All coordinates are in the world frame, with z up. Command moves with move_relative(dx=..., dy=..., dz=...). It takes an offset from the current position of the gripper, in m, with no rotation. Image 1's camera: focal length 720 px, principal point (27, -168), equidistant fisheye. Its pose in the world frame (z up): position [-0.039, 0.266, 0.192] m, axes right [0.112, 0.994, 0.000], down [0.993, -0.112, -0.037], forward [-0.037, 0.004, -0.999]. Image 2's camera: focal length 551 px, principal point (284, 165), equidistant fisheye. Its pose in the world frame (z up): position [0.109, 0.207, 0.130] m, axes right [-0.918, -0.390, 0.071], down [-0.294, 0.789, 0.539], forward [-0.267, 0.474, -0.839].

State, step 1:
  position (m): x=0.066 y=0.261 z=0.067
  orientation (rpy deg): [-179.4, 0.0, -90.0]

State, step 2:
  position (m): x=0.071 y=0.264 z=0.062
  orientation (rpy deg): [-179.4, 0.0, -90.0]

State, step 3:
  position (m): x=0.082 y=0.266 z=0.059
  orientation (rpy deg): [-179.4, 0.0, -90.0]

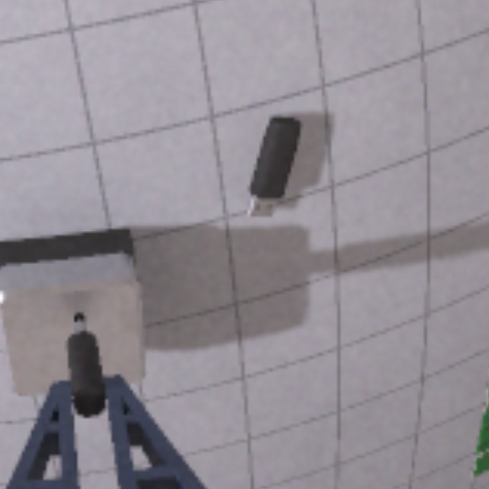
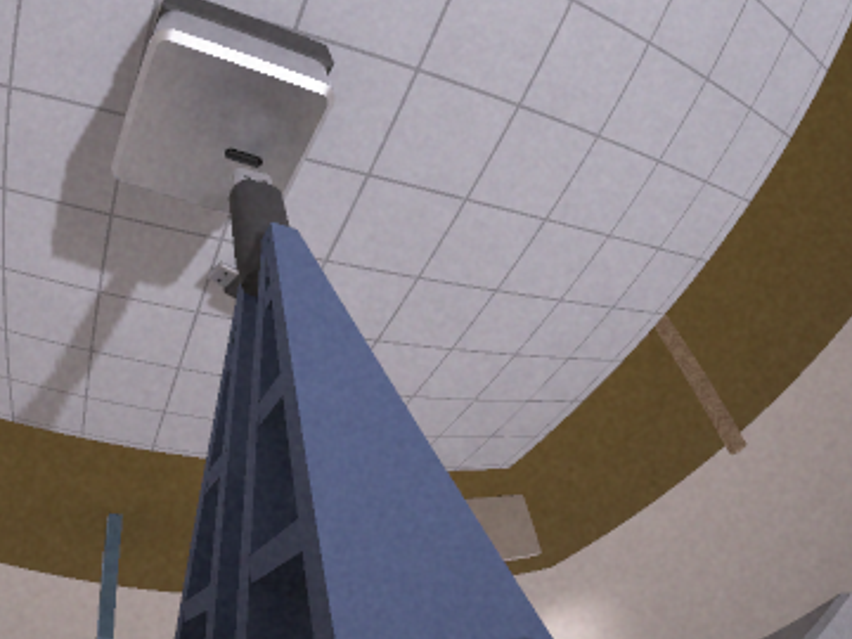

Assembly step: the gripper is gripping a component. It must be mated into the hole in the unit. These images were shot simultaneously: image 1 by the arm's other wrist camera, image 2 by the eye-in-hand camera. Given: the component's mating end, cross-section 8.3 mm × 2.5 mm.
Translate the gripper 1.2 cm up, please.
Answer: move_relative(dx=0.000, dy=0.000, dz=0.012)

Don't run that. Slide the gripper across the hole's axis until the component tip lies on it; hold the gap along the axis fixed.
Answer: move_relative(dx=0.002, dy=0.000, dz=0.000)
